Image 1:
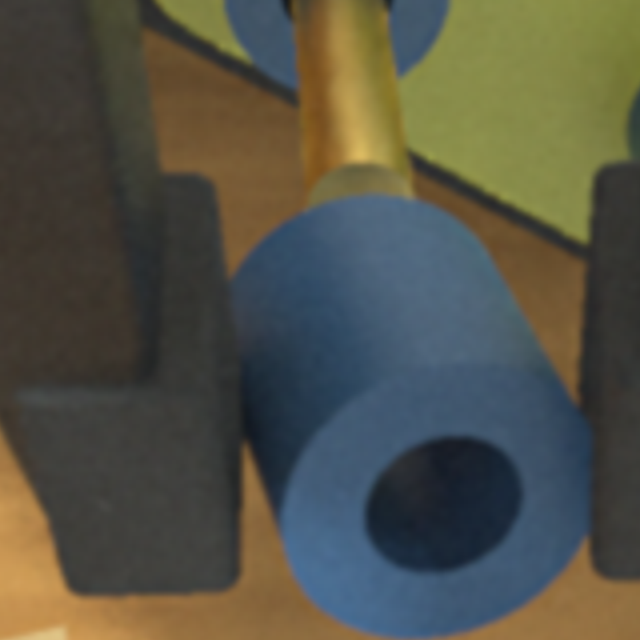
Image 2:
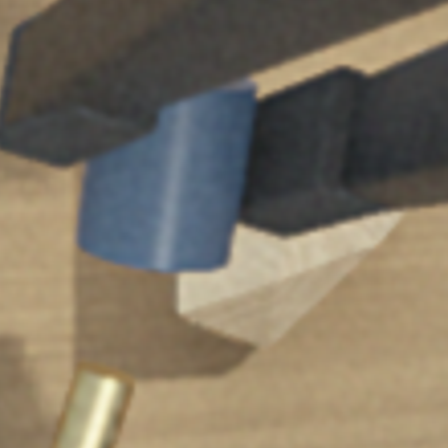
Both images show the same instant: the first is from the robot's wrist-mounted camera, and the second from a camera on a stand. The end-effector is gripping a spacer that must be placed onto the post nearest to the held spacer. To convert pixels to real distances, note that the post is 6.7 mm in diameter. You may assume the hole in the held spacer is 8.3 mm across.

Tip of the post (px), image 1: [361, 210]
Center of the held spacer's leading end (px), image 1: [359, 324]
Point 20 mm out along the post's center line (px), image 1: [380, 382]
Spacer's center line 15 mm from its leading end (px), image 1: [425, 465]
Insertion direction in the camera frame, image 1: [-0.09, -0.54, 0.83]
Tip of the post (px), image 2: [106, 372]
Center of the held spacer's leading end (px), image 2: [152, 252]
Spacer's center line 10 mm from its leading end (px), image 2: [165, 159]
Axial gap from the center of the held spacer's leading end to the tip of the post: 14 mm
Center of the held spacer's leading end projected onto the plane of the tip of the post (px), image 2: [113, 374]
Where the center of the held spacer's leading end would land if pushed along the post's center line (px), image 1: [347, 211]
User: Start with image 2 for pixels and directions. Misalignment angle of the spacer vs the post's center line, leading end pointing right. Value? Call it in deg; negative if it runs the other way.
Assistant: 9
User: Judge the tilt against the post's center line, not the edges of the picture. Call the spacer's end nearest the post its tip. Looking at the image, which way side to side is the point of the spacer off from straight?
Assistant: Right
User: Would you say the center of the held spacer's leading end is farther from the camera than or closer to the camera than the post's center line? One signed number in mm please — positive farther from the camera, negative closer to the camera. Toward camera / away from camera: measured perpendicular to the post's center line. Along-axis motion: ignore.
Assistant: 0
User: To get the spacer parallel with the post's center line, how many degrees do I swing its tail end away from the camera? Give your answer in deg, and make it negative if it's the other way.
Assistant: 5
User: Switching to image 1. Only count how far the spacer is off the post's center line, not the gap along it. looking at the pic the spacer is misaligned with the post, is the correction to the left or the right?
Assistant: to the right
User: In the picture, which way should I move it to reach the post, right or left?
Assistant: right
